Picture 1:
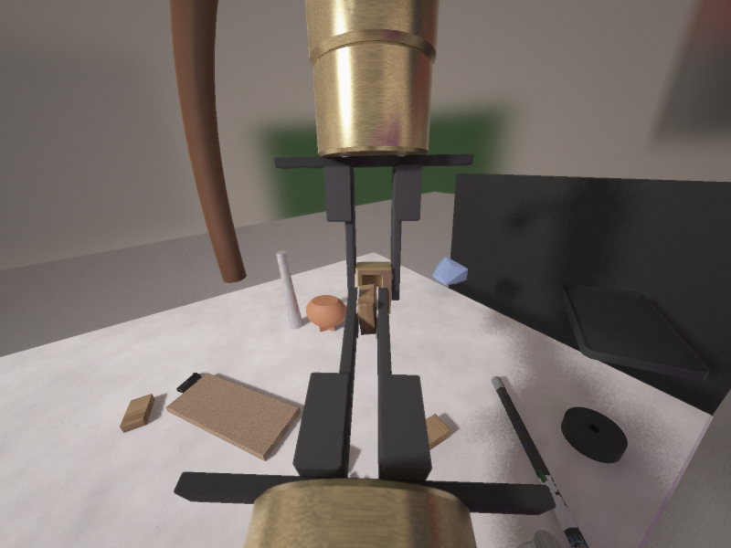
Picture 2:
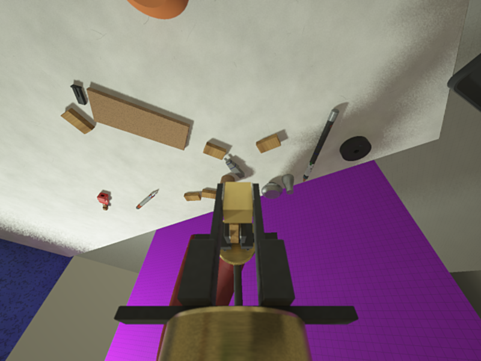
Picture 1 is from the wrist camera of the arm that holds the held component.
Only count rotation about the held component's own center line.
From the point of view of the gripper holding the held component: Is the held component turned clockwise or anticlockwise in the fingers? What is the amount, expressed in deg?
anticlockwise, 7°

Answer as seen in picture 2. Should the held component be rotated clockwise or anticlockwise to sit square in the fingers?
anticlockwise

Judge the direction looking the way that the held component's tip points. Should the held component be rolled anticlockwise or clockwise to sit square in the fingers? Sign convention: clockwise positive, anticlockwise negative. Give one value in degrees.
7

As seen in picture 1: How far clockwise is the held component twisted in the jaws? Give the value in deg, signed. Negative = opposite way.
-7
